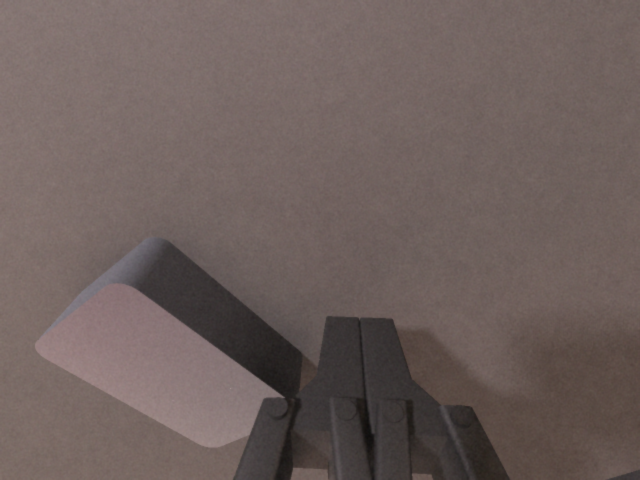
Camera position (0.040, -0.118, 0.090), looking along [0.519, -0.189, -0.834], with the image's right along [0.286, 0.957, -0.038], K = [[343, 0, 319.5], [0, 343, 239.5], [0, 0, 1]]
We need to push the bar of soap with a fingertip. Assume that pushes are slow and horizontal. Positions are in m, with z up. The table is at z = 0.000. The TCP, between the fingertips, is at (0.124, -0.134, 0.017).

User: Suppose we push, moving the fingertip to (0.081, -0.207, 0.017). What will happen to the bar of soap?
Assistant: It slides, and turns counterclockwise by about 30° (seen from above).
